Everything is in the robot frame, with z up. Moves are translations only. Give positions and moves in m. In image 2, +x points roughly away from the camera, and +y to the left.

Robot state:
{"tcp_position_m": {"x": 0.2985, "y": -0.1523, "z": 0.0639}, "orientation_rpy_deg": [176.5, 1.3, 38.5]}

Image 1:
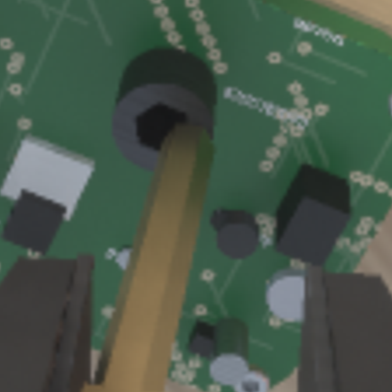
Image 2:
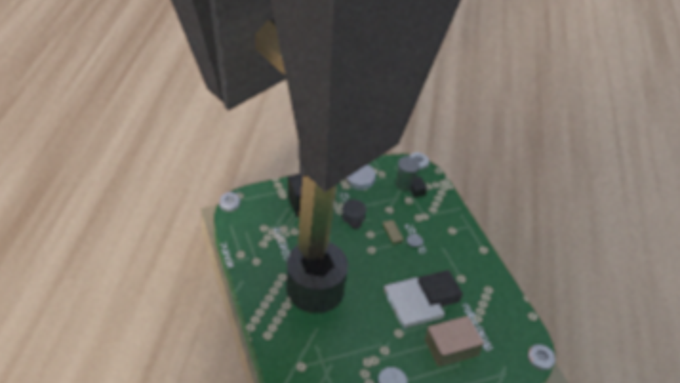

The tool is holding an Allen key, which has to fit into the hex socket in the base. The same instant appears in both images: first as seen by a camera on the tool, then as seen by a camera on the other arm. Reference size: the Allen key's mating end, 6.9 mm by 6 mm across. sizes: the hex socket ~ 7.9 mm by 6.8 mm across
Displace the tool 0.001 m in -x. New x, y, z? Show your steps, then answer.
Now at {"x": 0.2985, "y": -0.1523, "z": 0.0639}
Move by {"x": -0.0010, "y": 0.0000, "z": 0.0000}
x: 0.2985 - 0.0010 = 0.2975
y: -0.1523 + 0.0000 = -0.1523
z: 0.0639 + 0.0000 = 0.0639
Answer: {"x": 0.2975, "y": -0.1523, "z": 0.0639}
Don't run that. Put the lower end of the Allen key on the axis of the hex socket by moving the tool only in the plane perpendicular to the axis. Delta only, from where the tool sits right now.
{"x": -0.0039, "y": -0.0009, "z": 0.0000}
